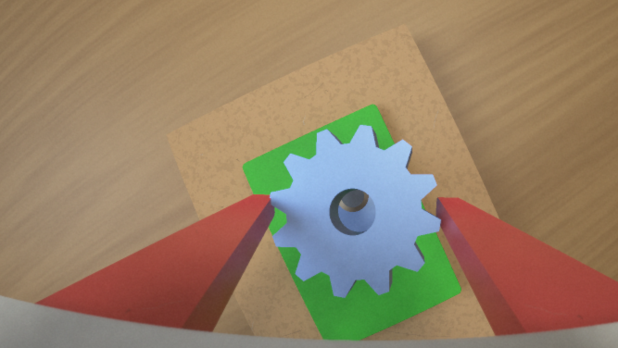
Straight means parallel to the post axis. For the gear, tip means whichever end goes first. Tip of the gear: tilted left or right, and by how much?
Right by 8.1°

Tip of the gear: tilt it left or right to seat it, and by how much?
Left by 8.1°

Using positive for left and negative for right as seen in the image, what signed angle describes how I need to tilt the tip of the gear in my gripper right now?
8.1°

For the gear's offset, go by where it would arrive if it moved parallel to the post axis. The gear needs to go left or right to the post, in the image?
Left

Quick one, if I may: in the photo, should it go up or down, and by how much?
Up, 5 mm
